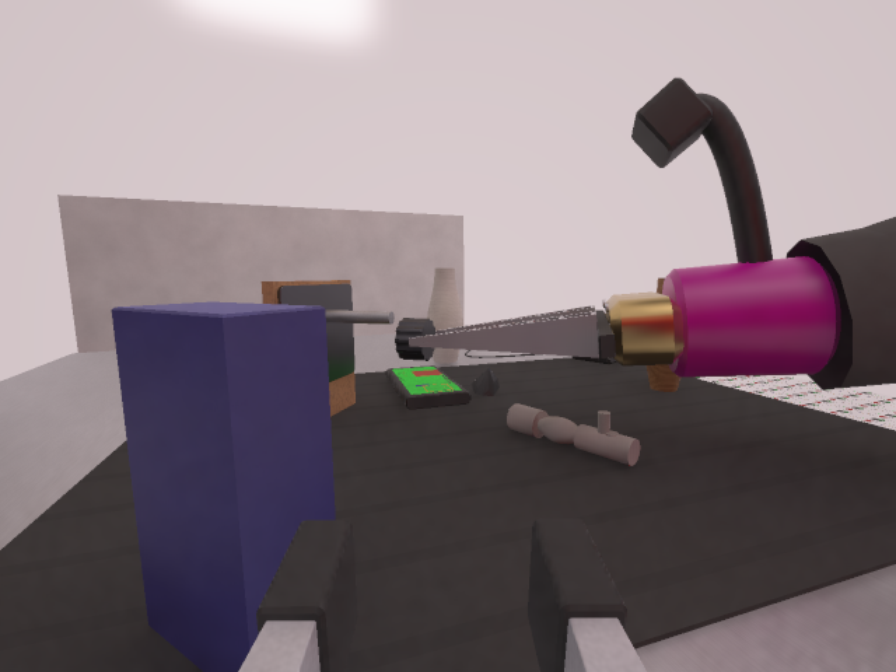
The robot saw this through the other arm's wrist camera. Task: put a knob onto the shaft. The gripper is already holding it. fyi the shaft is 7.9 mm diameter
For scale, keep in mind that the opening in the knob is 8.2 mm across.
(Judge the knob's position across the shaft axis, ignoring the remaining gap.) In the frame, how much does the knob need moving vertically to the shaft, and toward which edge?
12.7 mm, toward the top edge
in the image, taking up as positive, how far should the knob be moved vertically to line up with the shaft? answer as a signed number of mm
+12.7 mm
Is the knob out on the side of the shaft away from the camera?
Yes
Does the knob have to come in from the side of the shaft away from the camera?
Yes
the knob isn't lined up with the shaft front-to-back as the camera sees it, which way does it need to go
forward, toward the camera
